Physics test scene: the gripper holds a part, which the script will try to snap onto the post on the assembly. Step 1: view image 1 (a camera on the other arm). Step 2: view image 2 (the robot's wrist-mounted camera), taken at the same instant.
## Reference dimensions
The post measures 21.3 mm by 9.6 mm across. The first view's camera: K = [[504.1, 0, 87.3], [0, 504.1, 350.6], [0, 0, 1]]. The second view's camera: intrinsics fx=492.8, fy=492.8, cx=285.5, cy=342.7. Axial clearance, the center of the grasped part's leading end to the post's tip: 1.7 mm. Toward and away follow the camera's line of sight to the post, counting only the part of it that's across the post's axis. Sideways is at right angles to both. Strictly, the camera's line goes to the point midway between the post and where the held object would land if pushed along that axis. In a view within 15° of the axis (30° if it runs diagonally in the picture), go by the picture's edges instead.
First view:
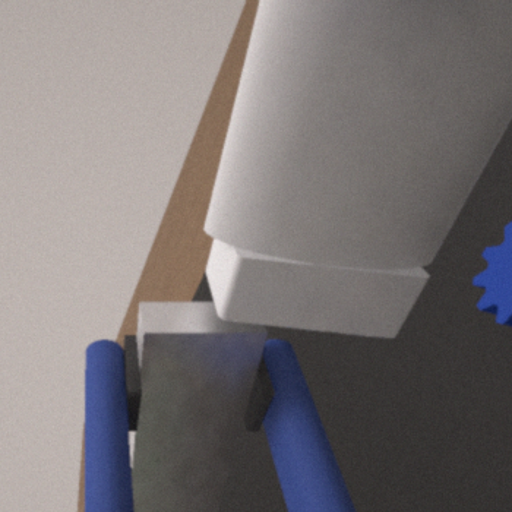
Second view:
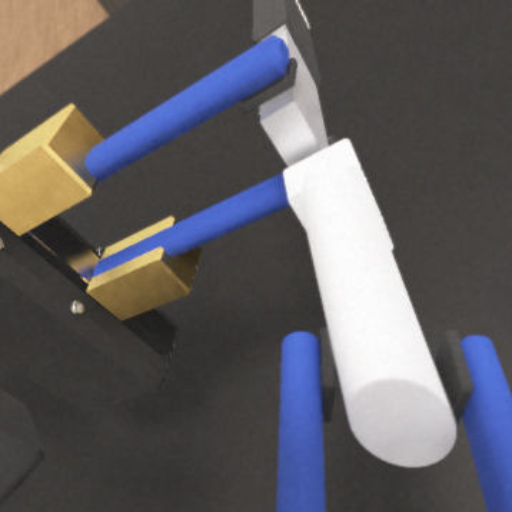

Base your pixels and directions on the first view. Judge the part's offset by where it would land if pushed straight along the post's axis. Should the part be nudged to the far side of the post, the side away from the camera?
No
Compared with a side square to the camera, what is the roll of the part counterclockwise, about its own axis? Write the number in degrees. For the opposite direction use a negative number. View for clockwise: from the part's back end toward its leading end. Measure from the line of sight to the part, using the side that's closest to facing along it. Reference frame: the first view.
25
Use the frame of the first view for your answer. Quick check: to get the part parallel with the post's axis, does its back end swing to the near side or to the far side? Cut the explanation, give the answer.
near side
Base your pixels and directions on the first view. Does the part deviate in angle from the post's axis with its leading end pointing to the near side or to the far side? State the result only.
near side
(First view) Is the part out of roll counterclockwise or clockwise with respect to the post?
clockwise
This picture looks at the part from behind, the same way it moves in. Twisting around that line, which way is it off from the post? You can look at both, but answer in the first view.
Clockwise.
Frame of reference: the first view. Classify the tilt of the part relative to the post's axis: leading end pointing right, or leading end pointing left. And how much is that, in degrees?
4° left
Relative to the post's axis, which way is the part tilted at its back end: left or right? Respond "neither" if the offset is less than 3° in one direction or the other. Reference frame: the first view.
right
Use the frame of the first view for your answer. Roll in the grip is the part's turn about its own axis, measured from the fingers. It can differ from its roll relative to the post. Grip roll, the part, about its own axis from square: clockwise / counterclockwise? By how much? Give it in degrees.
27° counterclockwise
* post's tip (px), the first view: x=200, y=317
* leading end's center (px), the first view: x=293, y=302
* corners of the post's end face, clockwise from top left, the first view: x=139, y=302, x=253, y=302, x=267, y=333, x=143, y=333
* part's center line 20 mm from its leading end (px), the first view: x=336, y=193
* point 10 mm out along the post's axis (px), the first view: x=209, y=268
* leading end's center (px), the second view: x=336, y=198
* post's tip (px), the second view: x=298, y=148
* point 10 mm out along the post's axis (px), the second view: x=300, y=167
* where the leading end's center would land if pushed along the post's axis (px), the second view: x=335, y=195
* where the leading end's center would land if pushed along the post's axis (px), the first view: x=291, y=310
